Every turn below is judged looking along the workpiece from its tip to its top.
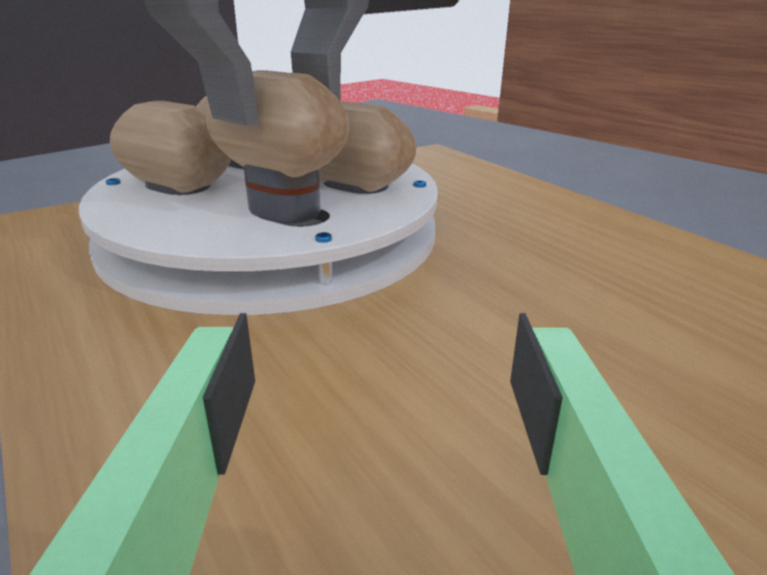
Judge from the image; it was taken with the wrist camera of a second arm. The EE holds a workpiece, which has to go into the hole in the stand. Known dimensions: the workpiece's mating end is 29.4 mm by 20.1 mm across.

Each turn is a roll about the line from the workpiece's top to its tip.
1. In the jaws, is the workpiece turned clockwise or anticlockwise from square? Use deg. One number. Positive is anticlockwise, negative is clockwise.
-13
